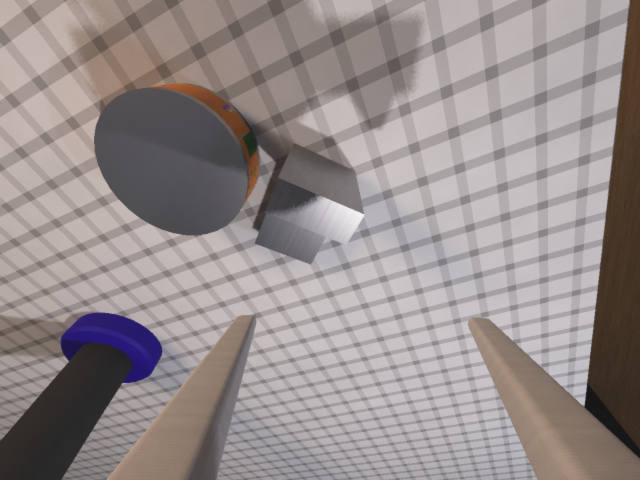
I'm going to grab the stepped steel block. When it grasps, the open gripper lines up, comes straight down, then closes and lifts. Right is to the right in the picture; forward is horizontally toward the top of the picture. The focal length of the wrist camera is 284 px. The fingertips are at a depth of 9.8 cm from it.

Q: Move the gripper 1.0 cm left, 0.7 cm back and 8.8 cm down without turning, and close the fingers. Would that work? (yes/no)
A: no
